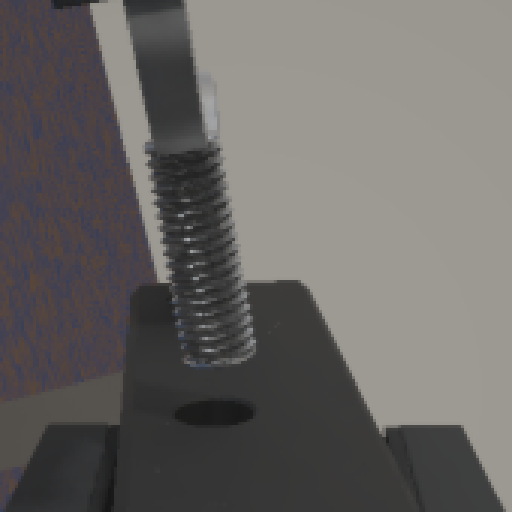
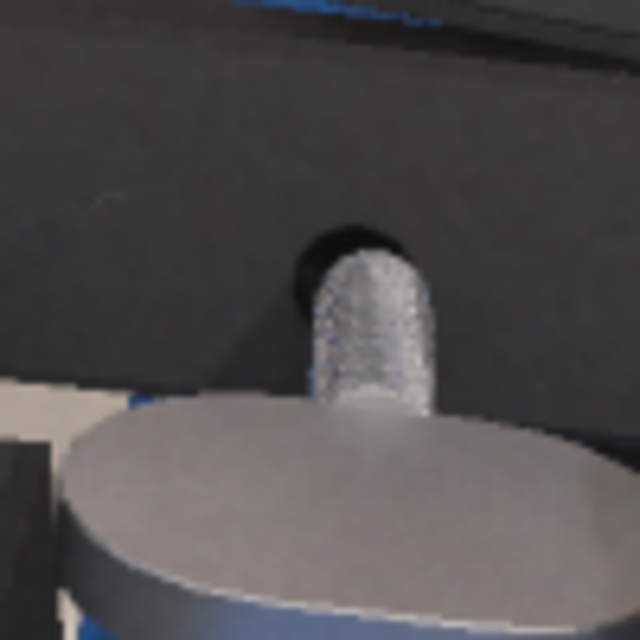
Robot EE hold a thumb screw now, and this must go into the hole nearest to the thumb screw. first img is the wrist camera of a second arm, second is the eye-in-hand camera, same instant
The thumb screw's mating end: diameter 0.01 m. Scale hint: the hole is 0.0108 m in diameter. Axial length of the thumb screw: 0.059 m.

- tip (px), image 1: x=220, y=357
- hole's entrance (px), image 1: x=214, y=410
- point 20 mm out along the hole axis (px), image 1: x=211, y=263
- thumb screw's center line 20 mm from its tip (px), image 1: x=193, y=206
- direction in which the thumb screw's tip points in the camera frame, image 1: [0.16, 0.93, 0.34]
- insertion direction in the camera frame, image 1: [0.01, 0.94, 0.34]
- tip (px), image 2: x=372, y=302
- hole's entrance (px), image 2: x=354, y=288
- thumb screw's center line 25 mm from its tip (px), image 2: x=372, y=426
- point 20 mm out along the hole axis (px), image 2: x=360, y=346
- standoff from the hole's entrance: 8 mm
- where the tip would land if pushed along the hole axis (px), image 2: x=369, y=281
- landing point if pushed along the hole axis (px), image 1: x=220, y=413
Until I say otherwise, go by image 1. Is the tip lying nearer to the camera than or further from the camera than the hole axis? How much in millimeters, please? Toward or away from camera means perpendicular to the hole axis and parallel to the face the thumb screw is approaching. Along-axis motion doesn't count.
1 mm nearer
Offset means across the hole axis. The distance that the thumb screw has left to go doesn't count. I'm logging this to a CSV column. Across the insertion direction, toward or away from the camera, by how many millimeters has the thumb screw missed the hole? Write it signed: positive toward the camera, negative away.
1
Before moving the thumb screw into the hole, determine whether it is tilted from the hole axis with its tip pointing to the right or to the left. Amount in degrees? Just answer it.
8.8° right
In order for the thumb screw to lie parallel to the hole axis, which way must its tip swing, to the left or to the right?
left
